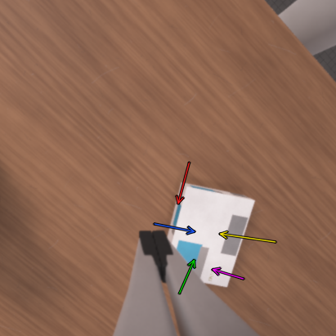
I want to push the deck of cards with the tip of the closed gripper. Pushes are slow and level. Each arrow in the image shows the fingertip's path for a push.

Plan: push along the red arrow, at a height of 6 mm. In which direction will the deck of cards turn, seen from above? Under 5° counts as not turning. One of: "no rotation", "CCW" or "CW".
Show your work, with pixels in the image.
The push goes from (189, 162) to (178, 203).
In the image, it goes mostly down.
The center of mass is at (204, 234).
The push's line passes left of the center of mass.
Pushing down, left of the center of mass, turns it counterclockwise.
Answer: CCW
